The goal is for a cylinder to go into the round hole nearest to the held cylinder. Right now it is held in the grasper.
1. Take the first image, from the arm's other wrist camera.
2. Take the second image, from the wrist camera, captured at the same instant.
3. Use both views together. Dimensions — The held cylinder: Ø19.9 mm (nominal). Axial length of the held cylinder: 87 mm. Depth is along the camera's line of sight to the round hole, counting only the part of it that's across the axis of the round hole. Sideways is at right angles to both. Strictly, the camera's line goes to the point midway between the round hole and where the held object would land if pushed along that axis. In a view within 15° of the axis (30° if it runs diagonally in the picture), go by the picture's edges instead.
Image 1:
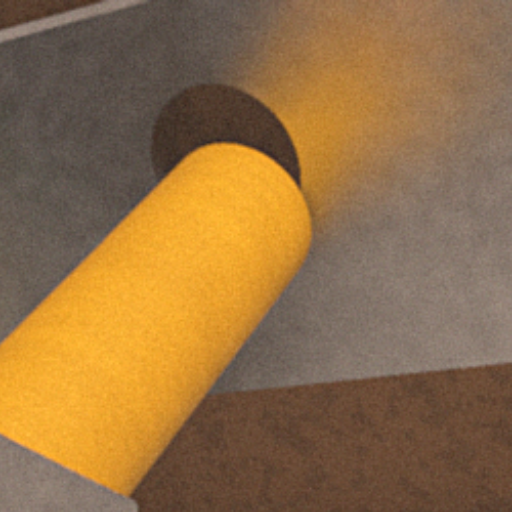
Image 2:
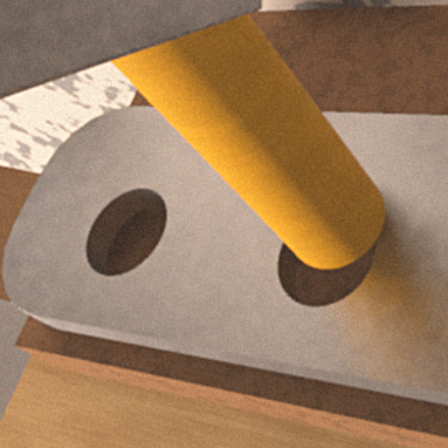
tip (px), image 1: (238,219)
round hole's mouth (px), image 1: (224,166)
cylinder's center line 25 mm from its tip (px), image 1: (154,317)
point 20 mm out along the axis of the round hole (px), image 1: (154,235)
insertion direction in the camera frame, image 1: [0.37, -0.62, 0.69]
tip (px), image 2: (337,220)
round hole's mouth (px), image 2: (325,254)
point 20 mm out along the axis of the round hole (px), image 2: (276,205)
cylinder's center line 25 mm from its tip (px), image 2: (278,151)
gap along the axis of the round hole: 0 mm
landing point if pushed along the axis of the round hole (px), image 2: (338,221)
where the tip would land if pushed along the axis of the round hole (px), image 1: (239,218)

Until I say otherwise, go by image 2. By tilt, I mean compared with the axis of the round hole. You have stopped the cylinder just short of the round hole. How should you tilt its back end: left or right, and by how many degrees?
Left, 2°

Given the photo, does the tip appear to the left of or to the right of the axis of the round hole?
right

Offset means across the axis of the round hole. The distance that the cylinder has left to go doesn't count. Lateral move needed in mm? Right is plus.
-6 mm

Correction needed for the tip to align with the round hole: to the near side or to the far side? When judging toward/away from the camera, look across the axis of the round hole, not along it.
near side

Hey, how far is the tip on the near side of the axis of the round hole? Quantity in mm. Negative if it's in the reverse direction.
-3

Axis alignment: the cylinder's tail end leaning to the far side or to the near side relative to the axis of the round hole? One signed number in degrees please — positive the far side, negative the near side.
1

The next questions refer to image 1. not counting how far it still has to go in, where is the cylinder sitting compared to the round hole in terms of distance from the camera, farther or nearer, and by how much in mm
farther, 4 mm

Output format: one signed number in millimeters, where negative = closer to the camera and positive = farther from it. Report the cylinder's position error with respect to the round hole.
4

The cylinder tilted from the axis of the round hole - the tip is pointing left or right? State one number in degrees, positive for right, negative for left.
-1
